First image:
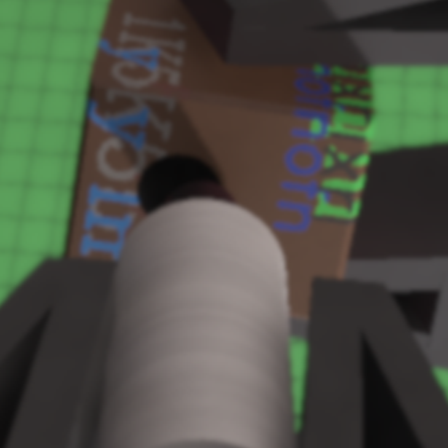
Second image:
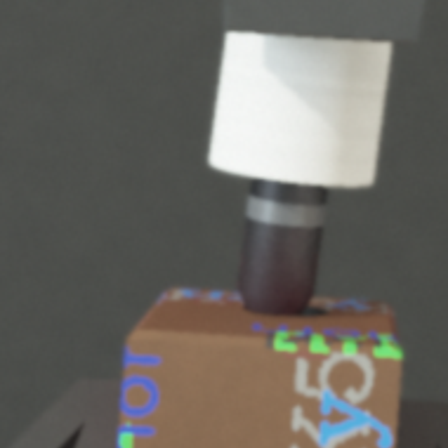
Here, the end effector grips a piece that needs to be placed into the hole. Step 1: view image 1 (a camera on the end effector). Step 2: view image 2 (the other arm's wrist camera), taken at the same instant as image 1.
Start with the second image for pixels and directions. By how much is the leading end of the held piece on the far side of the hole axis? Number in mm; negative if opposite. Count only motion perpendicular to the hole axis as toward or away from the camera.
-2

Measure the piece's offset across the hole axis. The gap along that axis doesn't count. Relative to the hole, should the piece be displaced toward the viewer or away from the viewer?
Away from the viewer

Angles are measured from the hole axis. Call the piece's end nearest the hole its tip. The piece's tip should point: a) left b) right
b

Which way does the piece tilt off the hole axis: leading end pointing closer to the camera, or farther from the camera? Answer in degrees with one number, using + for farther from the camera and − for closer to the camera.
+3

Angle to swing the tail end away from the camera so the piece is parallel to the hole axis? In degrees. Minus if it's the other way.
+3

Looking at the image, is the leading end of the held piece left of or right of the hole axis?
left

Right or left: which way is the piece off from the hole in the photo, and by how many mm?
Left, 1 mm
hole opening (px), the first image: [179, 191]
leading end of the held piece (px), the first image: [200, 206]
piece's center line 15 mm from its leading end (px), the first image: [199, 314]
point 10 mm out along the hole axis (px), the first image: [168, 265]
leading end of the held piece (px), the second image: [273, 308]
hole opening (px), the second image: [285, 309]
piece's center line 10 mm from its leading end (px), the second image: [291, 174]
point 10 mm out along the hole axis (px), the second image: [296, 175]
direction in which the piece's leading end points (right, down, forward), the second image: [-0.13, 0.99, -0.04]
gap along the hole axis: 0 mm
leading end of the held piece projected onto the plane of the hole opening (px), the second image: [272, 312]
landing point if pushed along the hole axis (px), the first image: [201, 205]
